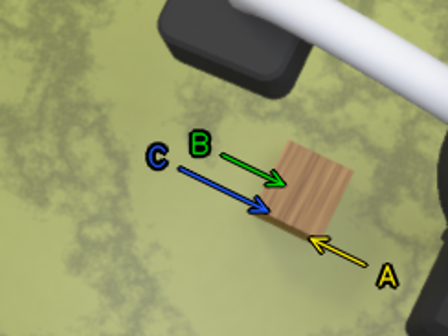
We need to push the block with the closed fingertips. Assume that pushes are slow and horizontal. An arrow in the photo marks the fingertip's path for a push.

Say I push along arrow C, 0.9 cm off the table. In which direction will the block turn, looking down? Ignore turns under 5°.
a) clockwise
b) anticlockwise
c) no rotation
b
